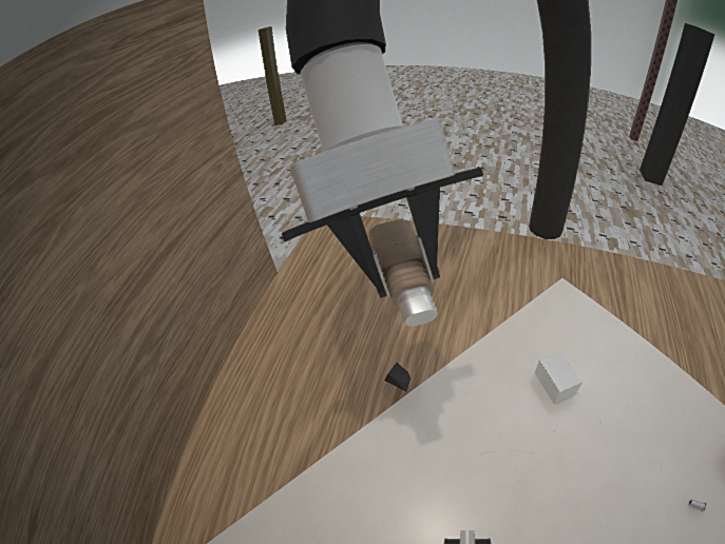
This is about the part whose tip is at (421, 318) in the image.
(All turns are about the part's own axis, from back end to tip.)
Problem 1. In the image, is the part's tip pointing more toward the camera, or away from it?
Toward

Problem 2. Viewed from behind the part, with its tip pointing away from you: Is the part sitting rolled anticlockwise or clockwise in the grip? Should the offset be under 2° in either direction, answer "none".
Anticlockwise
